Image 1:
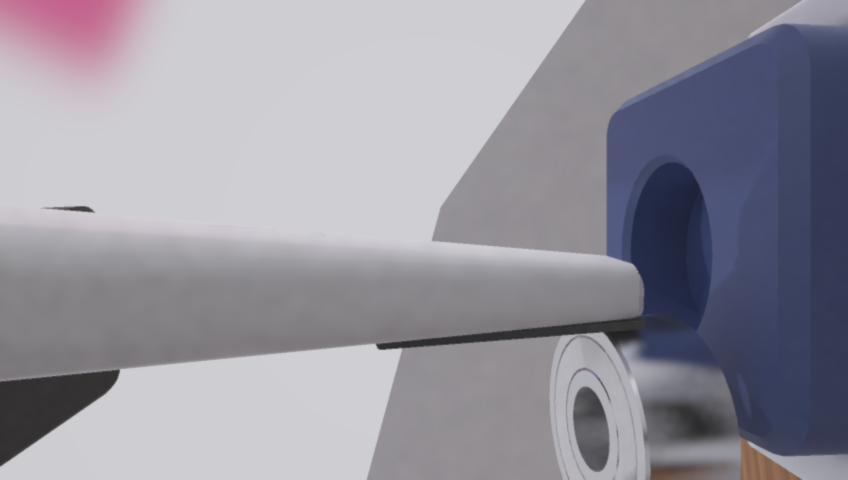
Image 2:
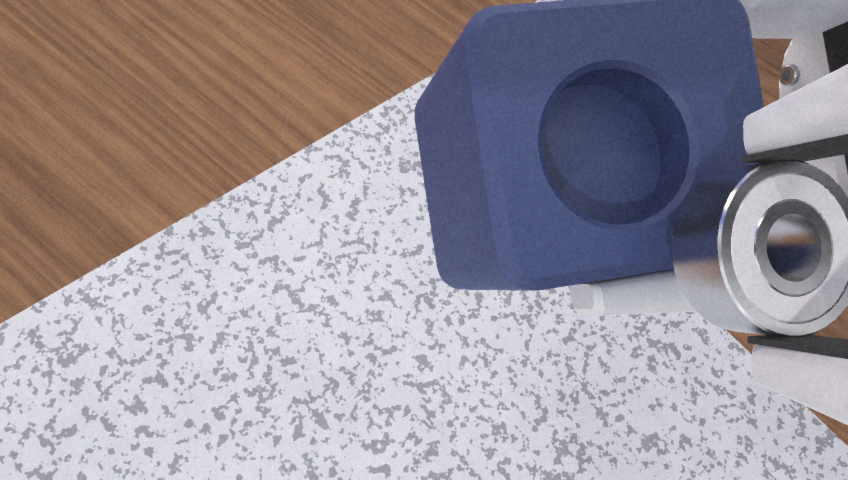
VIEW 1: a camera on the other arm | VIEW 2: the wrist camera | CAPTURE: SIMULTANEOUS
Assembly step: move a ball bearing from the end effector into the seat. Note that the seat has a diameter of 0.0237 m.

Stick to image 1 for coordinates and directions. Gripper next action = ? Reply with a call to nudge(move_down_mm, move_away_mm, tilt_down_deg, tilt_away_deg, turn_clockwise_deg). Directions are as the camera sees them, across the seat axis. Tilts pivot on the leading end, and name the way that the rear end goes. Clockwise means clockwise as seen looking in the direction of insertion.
nudge(-19.6, 10.7, -3, 5, 0)
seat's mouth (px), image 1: (660, 253)
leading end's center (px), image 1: (671, 420)
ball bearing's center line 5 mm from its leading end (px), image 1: (629, 424)
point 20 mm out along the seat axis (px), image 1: (508, 254)
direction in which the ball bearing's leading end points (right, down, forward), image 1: [0.98, -0.03, 0.20]
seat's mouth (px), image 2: (620, 144)
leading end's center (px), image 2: (741, 250)
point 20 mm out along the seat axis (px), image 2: (697, 110)
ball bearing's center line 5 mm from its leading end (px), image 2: (768, 248)
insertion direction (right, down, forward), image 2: [-0.18, 0.07, 0.98]
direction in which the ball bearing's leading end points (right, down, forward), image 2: [-0.28, 0.05, 0.96]
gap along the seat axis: 5.0 mm
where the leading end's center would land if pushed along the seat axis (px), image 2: (720, 251)
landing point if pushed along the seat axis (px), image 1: (714, 419)
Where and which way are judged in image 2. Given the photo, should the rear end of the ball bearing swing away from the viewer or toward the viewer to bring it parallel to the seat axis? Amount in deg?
toward, 5 deg
